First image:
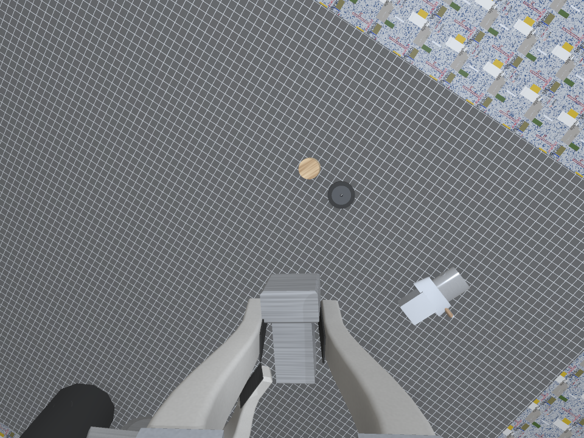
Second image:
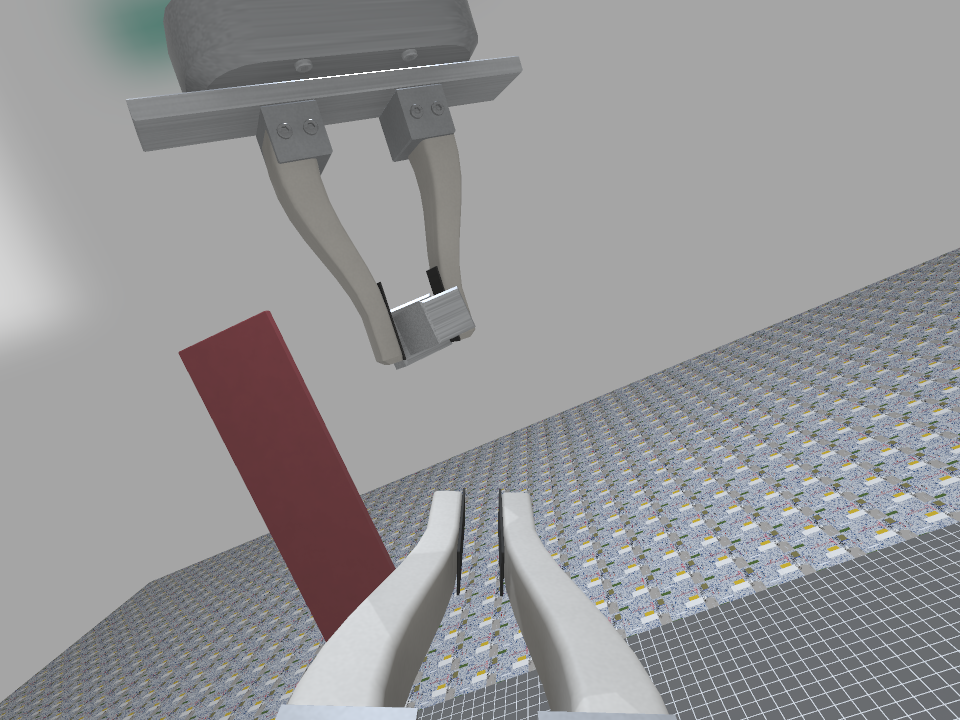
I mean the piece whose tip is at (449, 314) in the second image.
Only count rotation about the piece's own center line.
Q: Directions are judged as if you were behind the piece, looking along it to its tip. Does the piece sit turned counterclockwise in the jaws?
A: no
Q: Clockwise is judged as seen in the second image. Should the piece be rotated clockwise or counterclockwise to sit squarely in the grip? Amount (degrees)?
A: clockwise, 5.9°
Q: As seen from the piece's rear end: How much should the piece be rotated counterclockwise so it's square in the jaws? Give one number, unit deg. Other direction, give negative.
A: 5.9
